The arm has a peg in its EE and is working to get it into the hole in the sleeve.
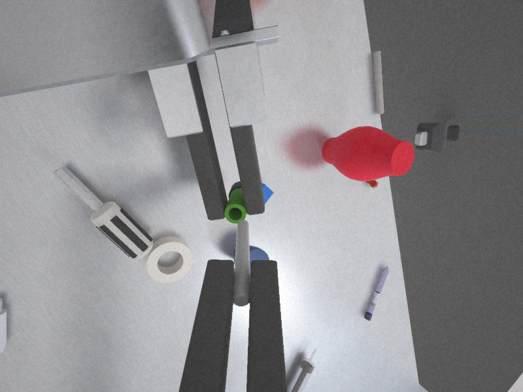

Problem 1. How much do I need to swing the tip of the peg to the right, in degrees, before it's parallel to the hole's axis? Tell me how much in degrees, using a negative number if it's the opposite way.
4.5
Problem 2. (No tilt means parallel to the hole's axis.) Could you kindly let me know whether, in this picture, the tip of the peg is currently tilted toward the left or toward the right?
The tip is tilted toward the left.
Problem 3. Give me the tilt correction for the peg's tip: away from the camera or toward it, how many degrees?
Away from the camera, 1.8°
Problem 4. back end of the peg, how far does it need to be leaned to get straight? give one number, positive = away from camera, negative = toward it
-1.8°
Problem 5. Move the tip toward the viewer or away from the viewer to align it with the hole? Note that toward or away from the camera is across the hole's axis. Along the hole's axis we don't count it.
toward
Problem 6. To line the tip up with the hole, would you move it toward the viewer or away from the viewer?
toward
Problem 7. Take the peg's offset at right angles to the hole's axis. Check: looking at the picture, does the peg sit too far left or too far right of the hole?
Too far right
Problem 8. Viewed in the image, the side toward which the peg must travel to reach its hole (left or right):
Left
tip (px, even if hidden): [243, 224]
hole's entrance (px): [235, 214]
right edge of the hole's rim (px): [242, 215]
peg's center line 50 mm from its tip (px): [242, 270]
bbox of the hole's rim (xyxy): [228, 207, 242, 220]
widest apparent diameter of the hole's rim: 14 px
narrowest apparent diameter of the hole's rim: 12 px
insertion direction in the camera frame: [0.02, -0.36, 0.93]
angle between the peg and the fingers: 8.9 deg
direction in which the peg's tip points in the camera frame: [-0.05, -0.40, 0.91]
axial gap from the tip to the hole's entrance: 5 mm
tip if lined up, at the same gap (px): [234, 217]
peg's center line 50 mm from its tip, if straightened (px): [235, 266]
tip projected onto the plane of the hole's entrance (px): [243, 221]
